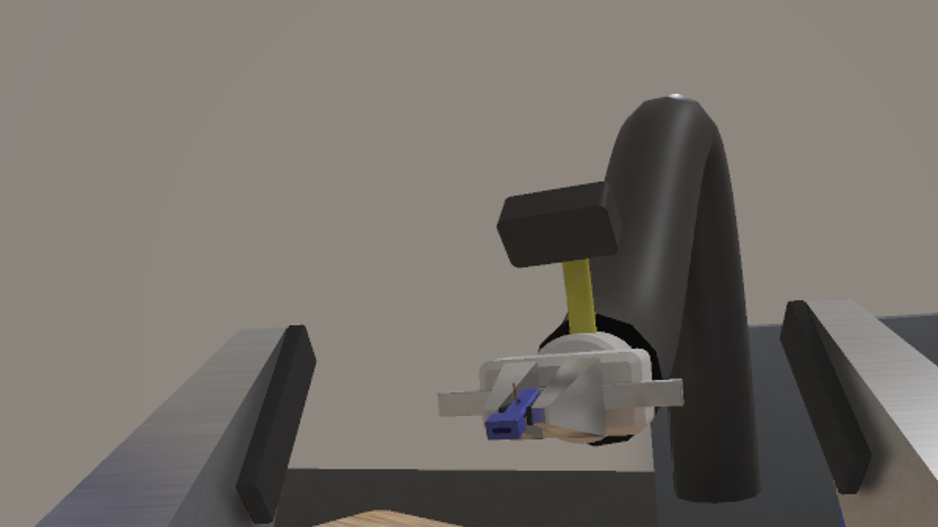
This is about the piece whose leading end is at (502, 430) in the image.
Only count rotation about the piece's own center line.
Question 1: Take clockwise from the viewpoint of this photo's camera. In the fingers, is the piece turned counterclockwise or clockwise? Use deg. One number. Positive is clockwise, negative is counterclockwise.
-1
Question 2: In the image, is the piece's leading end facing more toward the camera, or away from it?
Toward
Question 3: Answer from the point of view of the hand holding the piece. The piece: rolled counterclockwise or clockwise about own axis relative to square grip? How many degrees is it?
1 degree clockwise
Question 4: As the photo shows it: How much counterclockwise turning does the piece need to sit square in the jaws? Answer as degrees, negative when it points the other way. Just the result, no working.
-1
